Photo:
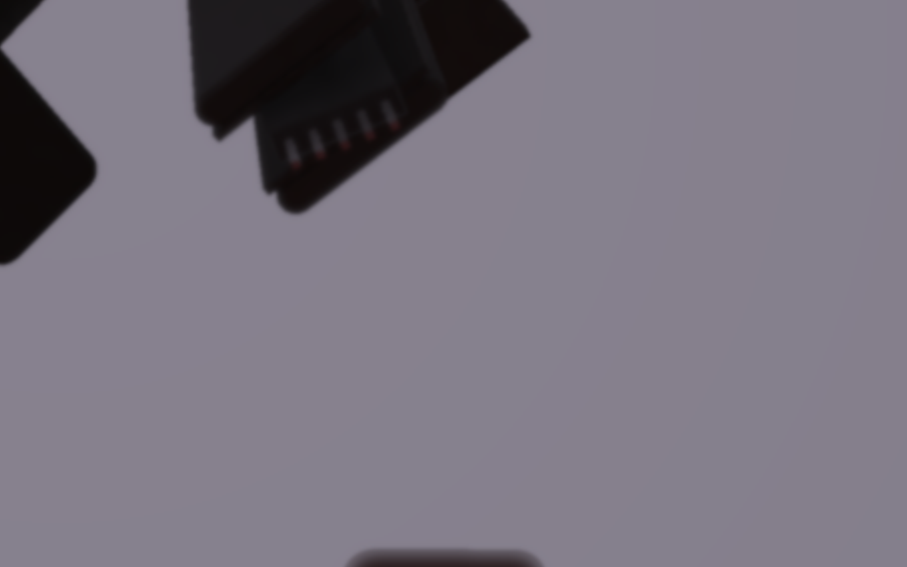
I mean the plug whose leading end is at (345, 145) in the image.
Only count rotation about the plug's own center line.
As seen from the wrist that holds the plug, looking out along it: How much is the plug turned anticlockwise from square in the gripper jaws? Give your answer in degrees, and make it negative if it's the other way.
+19
